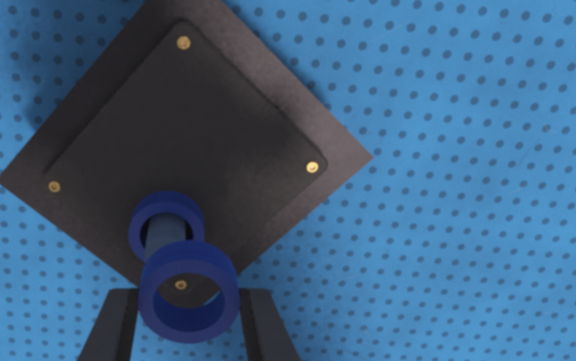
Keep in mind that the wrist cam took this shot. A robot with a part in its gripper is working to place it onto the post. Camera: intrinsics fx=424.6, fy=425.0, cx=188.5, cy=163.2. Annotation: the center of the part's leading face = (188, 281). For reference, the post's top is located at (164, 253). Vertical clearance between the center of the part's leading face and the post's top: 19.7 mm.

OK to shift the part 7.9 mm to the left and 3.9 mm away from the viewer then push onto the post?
Yes. It's already straight, so go ahead.

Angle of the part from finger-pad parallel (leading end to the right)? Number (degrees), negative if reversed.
0
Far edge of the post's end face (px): (164, 270)
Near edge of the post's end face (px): (165, 235)
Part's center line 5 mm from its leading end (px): (188, 292)
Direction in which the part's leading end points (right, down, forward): [0.00, -0.36, 0.93]
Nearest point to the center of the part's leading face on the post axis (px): (161, 291)
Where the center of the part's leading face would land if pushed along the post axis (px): (188, 244)
